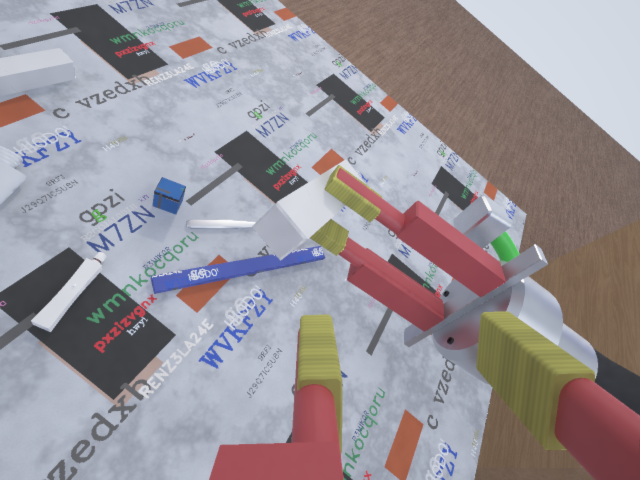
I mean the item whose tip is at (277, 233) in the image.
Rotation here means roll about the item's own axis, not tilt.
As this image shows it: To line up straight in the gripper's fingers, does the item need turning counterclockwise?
Yes
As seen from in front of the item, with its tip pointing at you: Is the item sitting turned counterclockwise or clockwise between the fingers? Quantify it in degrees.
Clockwise, 8°
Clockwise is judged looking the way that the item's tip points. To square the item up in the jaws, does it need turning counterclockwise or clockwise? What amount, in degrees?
Clockwise, 8°
